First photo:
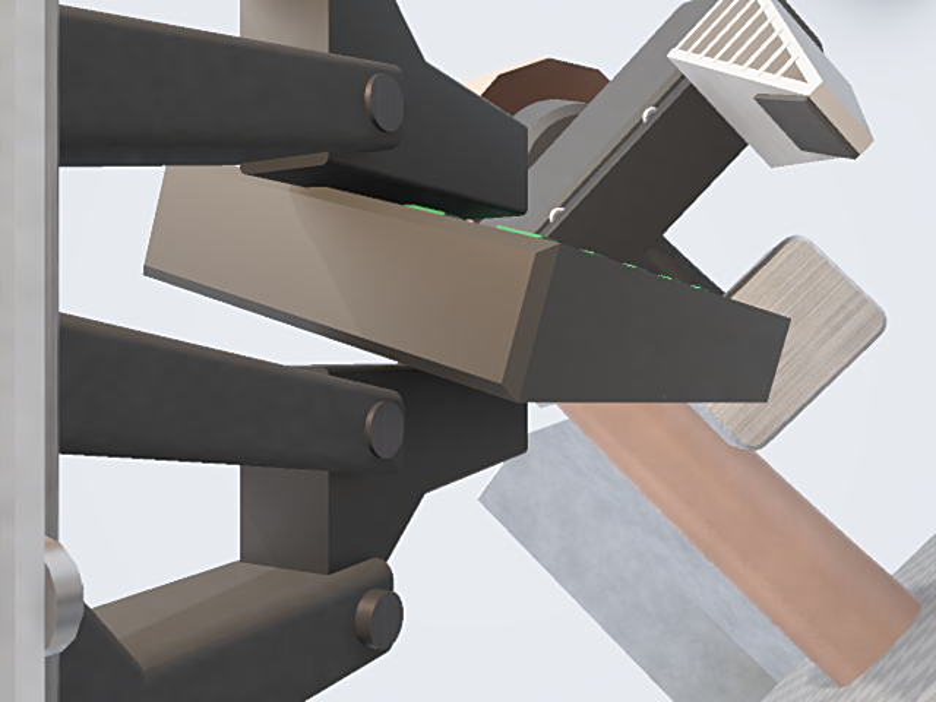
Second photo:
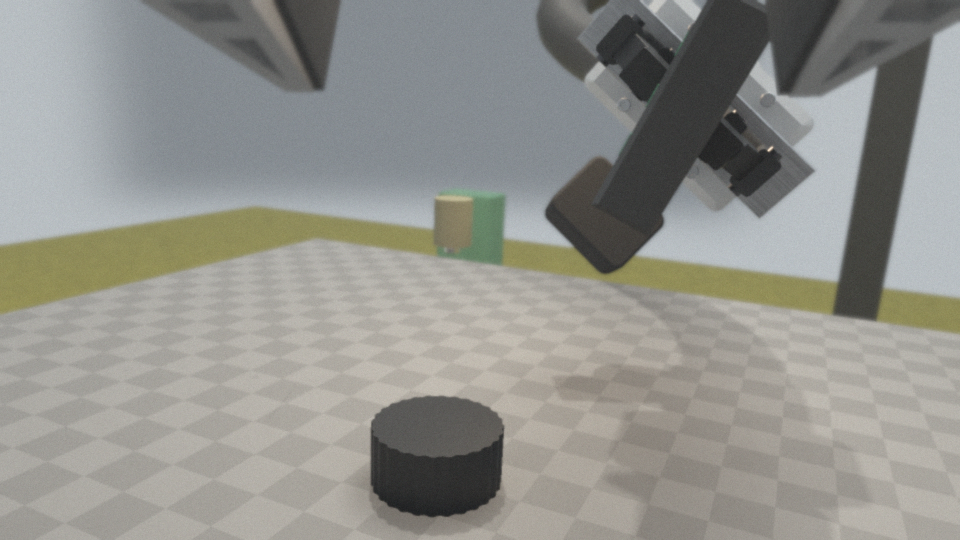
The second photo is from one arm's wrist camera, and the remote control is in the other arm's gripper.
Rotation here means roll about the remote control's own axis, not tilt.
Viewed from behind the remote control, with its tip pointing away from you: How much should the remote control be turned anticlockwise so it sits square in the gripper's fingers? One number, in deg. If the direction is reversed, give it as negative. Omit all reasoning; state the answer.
15
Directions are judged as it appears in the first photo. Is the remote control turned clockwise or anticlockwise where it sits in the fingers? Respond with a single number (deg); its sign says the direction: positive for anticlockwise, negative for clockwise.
-15
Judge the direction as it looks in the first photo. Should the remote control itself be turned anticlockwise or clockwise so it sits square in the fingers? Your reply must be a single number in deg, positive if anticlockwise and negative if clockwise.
15
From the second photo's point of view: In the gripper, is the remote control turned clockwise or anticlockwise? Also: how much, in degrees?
anticlockwise, 15°
